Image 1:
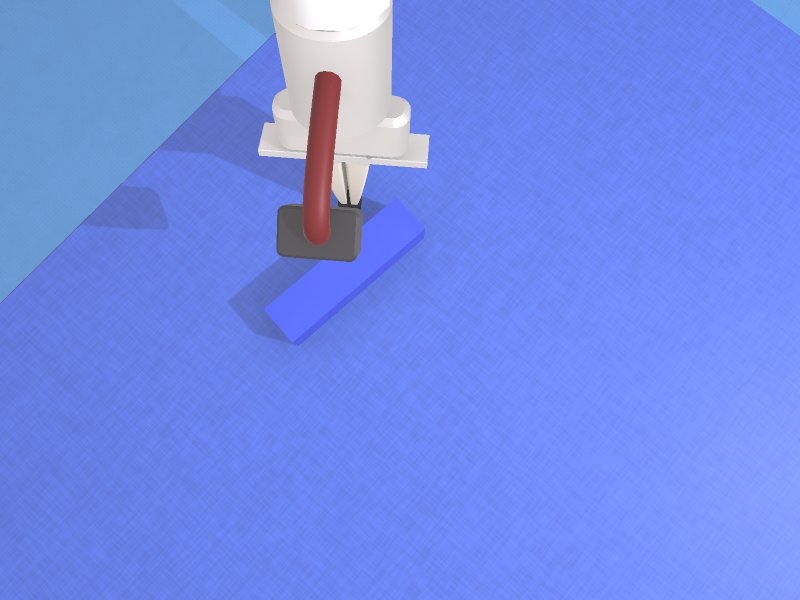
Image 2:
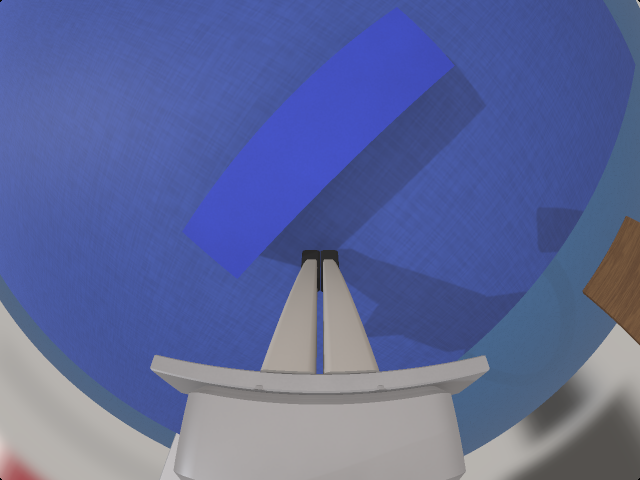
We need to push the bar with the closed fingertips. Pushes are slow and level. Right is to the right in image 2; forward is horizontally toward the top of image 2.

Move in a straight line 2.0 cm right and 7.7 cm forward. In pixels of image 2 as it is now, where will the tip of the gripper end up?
(366, 92)

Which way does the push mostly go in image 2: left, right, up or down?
up

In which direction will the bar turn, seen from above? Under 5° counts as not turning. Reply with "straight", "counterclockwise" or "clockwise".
counterclockwise

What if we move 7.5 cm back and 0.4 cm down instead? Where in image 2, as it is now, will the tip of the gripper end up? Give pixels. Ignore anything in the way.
(320, 355)

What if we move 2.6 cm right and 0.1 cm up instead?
(374, 257)
